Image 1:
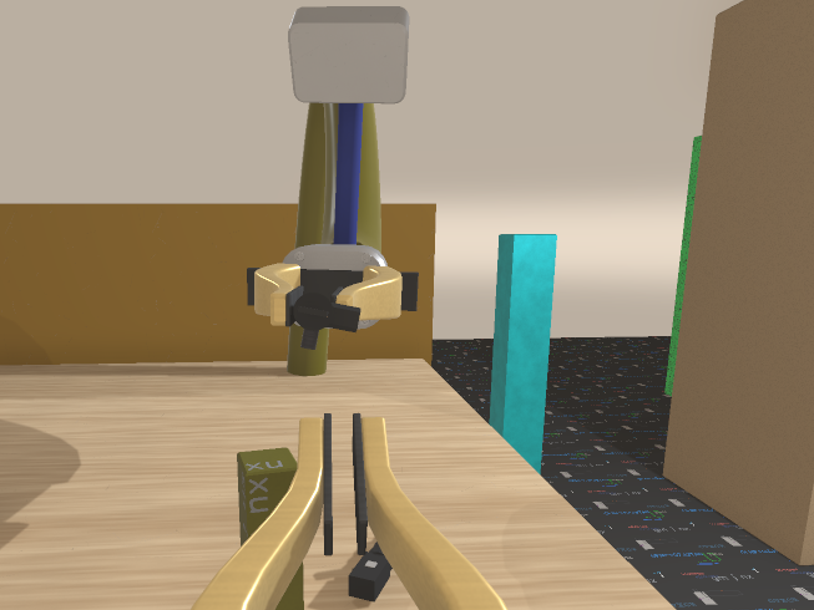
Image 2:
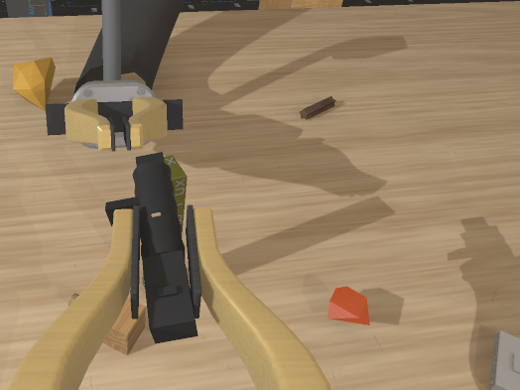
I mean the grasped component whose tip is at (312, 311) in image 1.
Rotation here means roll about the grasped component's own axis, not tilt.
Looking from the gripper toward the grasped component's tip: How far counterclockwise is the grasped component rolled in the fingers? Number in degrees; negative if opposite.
9
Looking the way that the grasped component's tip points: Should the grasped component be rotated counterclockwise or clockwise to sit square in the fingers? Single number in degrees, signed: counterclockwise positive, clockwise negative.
-9
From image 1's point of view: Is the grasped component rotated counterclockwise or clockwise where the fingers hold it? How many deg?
9 degrees clockwise
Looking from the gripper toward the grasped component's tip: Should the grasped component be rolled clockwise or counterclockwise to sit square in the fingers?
Clockwise
